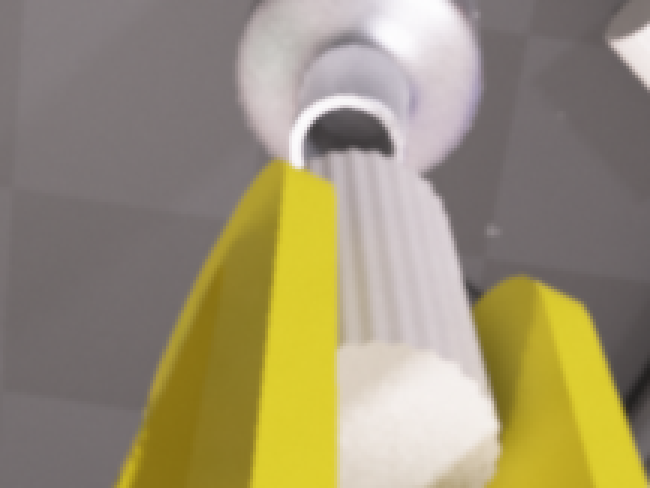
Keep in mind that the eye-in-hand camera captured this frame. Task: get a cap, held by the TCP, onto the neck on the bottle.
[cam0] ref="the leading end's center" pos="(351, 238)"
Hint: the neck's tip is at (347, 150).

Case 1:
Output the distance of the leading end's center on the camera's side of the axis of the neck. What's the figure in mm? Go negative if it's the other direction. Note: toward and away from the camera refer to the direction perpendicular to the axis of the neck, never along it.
2.5
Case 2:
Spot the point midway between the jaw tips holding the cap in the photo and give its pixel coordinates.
(362, 295)
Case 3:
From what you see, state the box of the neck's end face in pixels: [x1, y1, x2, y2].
[288, 95, 405, 203]
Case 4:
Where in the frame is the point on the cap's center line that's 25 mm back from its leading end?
(370, 423)
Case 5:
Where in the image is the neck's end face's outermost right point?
(405, 158)
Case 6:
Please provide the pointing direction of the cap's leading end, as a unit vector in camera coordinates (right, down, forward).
[-0.05, -0.34, 0.94]
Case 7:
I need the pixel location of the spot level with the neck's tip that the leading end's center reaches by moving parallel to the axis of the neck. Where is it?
(365, 127)
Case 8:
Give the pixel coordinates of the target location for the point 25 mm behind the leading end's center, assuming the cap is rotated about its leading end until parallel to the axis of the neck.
(329, 424)
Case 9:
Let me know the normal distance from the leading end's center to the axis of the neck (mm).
2.9 mm
